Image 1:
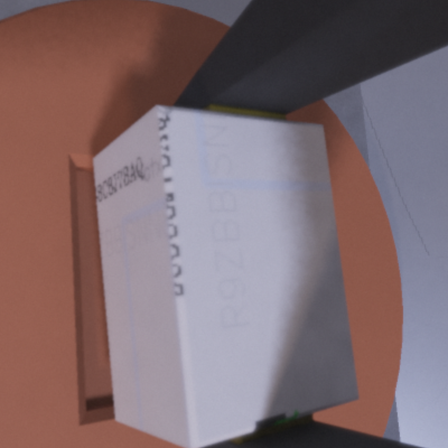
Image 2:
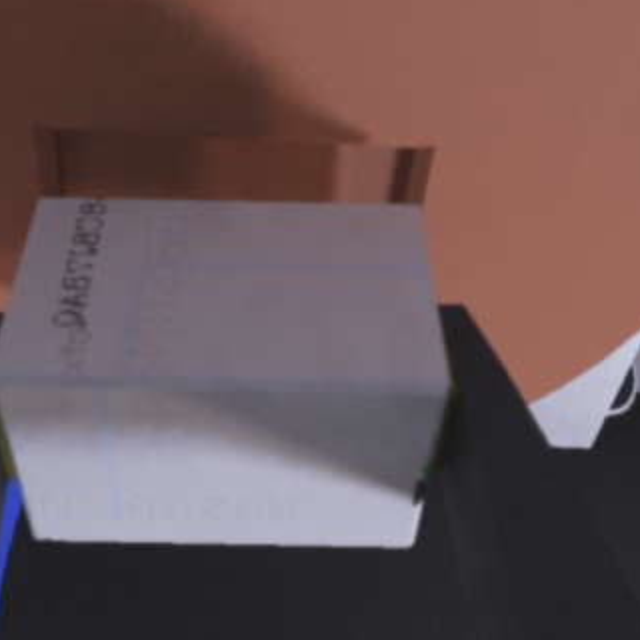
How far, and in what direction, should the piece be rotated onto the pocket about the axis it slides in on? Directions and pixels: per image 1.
2 degrees clockwise
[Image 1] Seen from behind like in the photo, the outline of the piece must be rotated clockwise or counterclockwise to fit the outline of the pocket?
clockwise
